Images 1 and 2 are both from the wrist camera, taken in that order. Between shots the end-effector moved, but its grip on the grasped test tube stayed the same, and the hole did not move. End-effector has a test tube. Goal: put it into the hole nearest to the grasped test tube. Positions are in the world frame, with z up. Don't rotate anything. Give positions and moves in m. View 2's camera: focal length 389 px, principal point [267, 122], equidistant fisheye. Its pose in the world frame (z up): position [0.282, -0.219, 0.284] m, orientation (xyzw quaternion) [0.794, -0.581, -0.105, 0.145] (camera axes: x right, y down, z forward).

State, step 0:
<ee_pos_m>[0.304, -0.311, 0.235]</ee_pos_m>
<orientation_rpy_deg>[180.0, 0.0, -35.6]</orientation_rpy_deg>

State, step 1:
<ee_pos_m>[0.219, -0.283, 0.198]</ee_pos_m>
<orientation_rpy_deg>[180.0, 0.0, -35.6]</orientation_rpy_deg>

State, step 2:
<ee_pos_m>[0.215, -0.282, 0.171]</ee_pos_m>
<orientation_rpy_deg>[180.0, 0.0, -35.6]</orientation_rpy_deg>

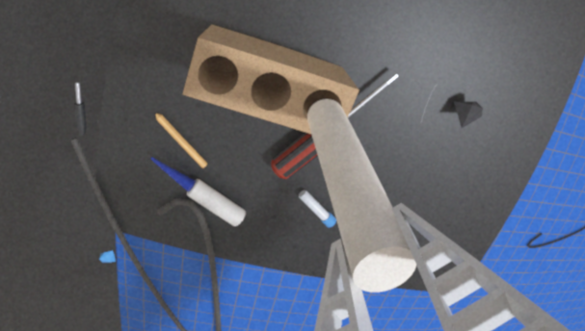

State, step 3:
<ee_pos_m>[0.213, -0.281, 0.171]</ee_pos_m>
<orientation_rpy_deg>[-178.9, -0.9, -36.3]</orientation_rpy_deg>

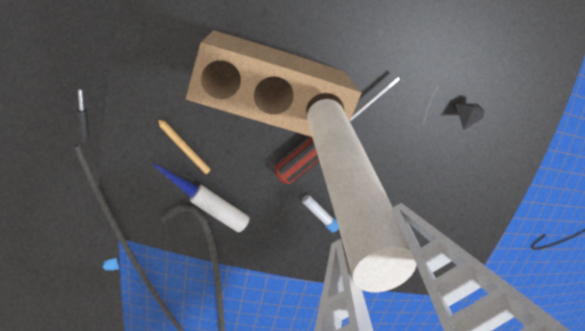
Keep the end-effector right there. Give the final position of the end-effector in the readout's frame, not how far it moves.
[0.213, -0.281, 0.171]
